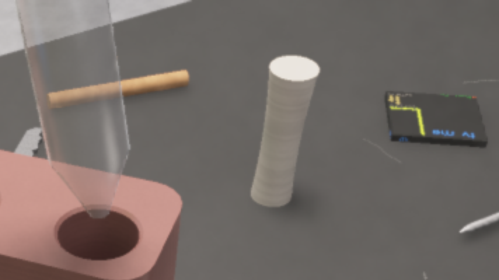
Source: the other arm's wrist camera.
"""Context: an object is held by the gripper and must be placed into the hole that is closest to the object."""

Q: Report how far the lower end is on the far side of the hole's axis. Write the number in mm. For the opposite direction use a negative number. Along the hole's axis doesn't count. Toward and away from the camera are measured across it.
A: 1.8
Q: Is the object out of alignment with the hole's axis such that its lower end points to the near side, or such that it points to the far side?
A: near side
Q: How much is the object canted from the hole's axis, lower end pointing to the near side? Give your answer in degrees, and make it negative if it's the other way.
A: 2
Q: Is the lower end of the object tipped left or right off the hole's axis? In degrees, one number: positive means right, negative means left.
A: 9
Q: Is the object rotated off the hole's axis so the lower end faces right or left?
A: right
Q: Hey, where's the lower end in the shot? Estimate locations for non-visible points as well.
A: (99, 212)
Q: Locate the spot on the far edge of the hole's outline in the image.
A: (99, 206)
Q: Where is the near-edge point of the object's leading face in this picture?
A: (99, 218)
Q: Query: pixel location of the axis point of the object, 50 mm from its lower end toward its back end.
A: (64, 18)
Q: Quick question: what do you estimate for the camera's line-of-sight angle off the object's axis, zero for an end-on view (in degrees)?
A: 55°
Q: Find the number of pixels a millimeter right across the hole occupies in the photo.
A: 4.0
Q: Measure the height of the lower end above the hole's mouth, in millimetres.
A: 4.3 mm
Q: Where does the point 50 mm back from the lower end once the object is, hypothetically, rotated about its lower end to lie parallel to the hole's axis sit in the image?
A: (104, 18)
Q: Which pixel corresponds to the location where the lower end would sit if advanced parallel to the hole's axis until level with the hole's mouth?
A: (99, 226)
